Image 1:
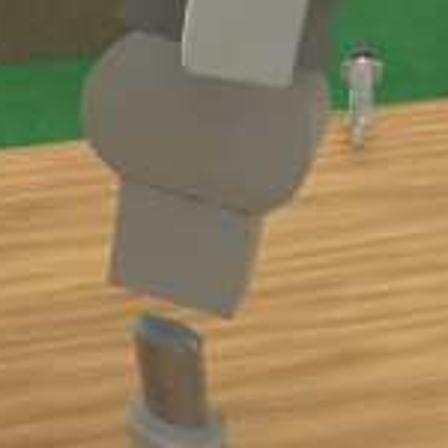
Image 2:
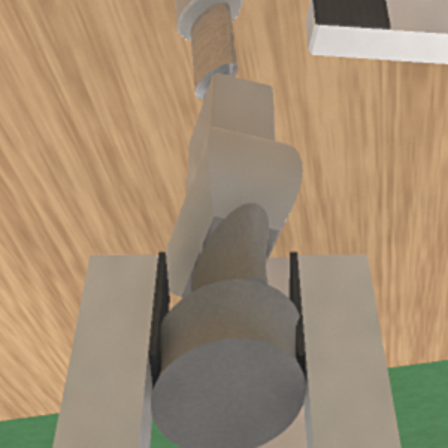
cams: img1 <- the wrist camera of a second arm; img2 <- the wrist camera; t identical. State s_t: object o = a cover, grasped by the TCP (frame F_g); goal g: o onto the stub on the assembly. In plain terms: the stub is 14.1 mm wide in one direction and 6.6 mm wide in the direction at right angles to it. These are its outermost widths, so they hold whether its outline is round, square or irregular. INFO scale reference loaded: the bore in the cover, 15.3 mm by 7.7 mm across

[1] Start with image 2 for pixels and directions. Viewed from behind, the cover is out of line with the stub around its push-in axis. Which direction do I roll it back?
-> Clockwise
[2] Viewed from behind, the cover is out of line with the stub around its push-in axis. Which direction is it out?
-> Counterclockwise
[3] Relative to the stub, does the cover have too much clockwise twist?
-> No.
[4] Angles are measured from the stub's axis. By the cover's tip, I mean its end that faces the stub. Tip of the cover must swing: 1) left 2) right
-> 1
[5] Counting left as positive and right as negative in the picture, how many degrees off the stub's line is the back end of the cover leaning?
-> 5°
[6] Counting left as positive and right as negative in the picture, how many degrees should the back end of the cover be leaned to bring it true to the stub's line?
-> -5°
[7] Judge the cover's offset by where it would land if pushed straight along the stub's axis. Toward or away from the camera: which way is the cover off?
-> Toward the camera
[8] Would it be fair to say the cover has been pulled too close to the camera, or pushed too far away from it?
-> pulled
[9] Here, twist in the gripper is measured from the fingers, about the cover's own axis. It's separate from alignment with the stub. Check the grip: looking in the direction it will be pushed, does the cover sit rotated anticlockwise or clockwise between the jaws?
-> It sits rotated clockwise between the jaws.
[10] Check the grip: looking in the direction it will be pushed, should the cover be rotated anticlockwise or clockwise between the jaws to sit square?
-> It should be rotated anticlockwise between the jaws.
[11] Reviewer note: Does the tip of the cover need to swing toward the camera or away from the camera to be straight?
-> The tip needs to swing 13° toward the camera.
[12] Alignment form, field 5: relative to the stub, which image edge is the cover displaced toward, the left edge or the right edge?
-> Right edge
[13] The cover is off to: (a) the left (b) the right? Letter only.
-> b
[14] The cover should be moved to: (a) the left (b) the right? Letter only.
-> a
